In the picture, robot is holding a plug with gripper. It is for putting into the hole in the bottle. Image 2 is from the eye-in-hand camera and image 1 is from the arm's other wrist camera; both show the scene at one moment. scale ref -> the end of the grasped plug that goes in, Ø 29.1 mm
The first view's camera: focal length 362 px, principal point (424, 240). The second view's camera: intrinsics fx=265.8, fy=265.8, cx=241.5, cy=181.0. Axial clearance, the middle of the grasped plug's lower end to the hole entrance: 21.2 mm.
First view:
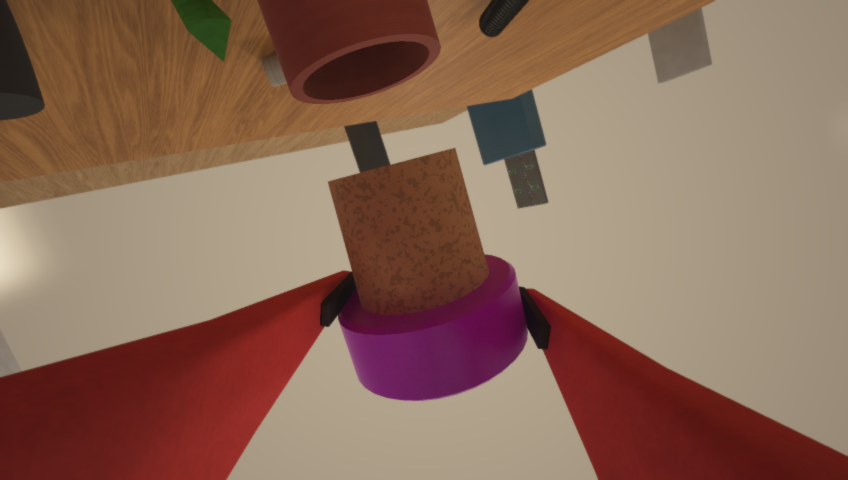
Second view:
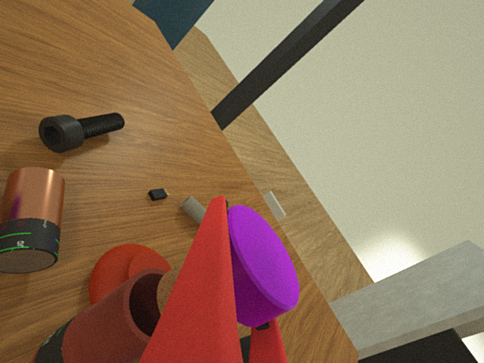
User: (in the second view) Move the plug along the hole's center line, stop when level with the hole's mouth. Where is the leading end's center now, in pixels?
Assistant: (153, 320)

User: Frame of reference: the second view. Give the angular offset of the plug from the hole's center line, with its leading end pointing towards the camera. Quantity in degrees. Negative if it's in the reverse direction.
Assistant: +5

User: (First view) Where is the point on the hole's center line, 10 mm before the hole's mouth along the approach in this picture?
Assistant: (381, 118)

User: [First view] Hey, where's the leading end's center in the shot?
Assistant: (391, 164)

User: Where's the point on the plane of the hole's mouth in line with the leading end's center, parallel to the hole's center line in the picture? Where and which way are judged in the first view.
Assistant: (358, 63)

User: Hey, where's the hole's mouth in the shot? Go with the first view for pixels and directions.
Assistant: (367, 74)

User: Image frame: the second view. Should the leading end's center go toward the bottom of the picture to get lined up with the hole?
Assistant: no

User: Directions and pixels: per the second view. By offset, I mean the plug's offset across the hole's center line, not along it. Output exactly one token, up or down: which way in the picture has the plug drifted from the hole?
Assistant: down

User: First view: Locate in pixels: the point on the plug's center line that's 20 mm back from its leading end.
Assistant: (415, 253)

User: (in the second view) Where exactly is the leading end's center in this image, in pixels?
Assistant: (183, 301)

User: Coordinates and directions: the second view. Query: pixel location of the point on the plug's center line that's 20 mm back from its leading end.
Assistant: (219, 279)

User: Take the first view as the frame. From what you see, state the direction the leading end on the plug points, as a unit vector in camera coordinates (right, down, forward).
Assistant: [-0.25, -0.94, -0.21]

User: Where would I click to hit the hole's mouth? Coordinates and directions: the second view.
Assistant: (158, 303)

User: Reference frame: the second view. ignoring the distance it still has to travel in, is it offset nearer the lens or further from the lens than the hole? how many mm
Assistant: nearer the lens, 6 mm

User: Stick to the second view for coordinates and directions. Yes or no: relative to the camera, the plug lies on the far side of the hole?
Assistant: No
